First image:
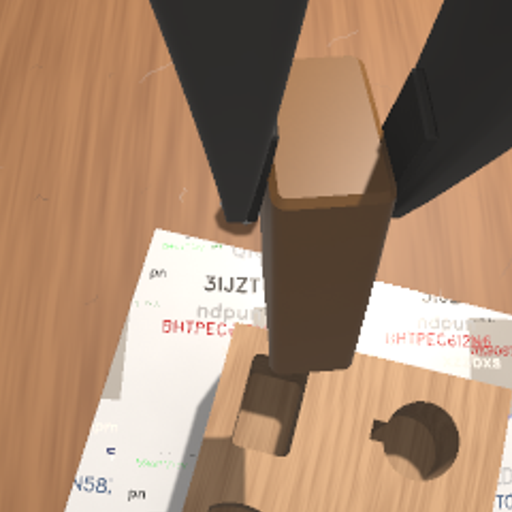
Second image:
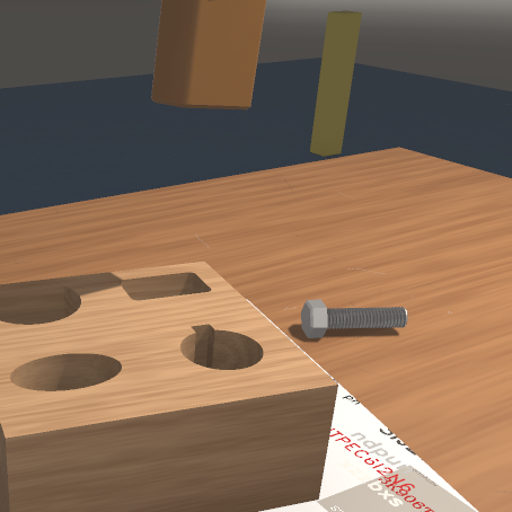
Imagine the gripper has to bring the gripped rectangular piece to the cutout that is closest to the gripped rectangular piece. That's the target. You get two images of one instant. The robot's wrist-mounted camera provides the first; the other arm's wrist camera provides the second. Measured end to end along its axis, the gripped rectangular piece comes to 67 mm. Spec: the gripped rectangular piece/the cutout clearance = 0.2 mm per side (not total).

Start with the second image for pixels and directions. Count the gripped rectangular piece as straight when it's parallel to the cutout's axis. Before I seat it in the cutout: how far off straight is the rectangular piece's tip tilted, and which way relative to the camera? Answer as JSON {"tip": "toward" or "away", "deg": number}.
{"tip": "toward", "deg": 8}
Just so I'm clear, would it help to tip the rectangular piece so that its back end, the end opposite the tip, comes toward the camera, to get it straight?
Yes
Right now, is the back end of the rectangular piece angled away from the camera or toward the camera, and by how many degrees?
Away from the camera, 8 degrees
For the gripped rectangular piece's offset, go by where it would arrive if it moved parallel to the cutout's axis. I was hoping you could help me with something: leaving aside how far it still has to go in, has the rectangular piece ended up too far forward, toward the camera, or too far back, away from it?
back
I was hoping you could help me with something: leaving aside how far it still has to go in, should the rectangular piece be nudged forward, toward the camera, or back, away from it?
forward
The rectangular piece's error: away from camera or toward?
Away from the camera.
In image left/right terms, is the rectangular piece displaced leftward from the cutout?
No
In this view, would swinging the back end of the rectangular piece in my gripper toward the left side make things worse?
No
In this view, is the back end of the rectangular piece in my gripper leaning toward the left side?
No
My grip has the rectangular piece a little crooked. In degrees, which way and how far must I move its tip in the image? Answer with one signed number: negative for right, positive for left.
-4°
